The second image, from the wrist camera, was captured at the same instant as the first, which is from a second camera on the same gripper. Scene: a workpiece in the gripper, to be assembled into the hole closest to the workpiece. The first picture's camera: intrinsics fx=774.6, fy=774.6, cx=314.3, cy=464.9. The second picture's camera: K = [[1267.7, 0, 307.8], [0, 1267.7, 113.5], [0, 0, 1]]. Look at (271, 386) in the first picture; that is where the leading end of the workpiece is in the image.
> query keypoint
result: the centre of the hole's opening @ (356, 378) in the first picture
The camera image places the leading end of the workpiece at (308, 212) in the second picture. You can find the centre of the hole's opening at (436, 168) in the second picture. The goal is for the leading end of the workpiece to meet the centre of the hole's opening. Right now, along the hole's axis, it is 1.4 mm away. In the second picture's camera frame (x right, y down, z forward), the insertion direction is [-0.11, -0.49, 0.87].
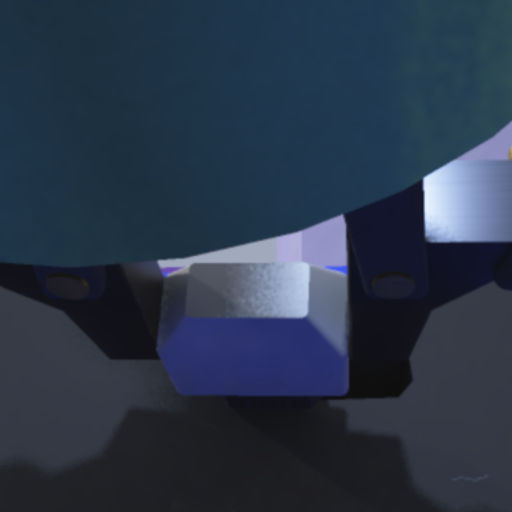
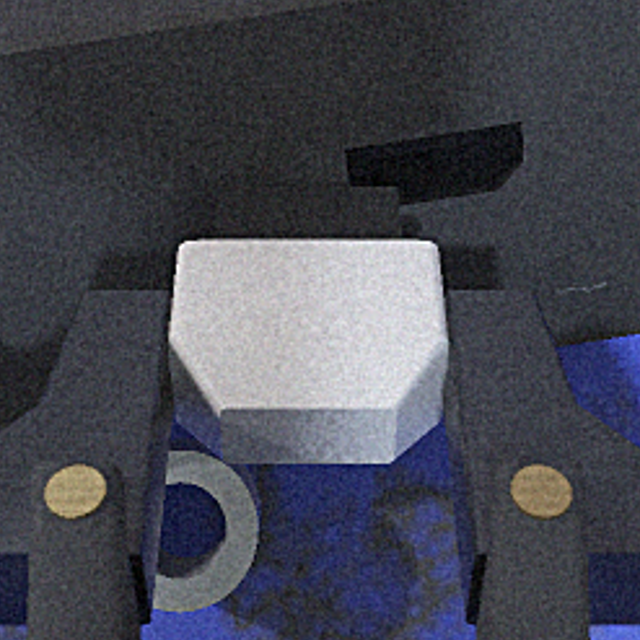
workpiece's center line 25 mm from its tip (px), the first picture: (251, 304)
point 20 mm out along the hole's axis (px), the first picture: (371, 297)
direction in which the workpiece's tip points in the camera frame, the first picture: [0.05, 0.33, 0.94]
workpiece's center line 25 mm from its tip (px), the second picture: (308, 403)
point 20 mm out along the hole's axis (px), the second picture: (478, 282)
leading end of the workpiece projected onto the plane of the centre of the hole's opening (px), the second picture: (306, 205)
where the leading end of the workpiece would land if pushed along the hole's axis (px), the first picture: (271, 391)
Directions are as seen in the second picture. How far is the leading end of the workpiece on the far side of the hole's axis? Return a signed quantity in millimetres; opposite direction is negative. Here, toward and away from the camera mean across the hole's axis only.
0.1
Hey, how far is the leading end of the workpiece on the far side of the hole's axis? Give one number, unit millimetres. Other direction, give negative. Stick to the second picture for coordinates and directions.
0.1
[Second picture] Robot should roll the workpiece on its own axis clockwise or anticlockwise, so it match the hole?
anticlockwise
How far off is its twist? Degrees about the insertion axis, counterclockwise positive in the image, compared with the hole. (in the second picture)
-6
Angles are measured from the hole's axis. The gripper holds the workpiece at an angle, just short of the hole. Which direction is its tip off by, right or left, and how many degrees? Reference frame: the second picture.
Right, 8 degrees
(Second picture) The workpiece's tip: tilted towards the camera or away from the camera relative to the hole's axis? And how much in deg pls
towards, 7°
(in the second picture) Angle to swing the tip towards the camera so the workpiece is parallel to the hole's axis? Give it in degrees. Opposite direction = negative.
-7
